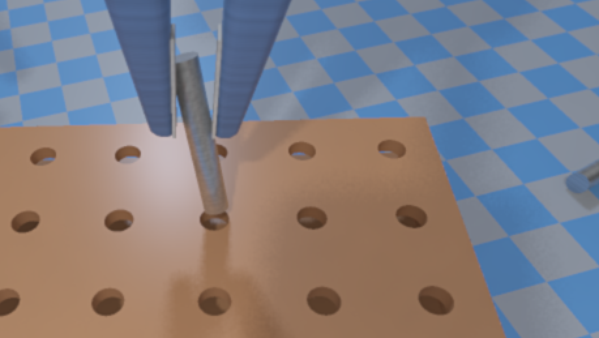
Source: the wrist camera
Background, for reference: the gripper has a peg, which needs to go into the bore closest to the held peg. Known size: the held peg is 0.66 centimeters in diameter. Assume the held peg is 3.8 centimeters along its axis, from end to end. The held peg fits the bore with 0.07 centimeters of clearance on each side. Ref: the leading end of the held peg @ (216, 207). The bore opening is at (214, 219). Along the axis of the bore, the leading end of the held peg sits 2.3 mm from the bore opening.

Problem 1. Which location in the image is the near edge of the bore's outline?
(214, 230)
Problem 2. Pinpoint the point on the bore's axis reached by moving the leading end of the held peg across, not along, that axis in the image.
(214, 213)
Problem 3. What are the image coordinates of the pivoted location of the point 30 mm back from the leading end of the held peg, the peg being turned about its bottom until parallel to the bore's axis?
(216, 110)
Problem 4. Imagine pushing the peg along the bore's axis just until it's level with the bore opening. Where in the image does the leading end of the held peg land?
(216, 213)
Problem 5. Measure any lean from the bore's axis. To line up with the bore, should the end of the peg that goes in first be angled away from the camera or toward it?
away
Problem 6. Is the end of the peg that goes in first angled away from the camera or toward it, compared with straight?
toward
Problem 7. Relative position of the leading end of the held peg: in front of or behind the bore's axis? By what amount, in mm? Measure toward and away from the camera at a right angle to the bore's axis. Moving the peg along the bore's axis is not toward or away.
Behind, 1.8 mm
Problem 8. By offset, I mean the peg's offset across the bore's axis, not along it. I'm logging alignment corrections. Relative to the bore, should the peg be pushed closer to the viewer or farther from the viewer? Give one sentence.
It should be pushed closer to the viewer.
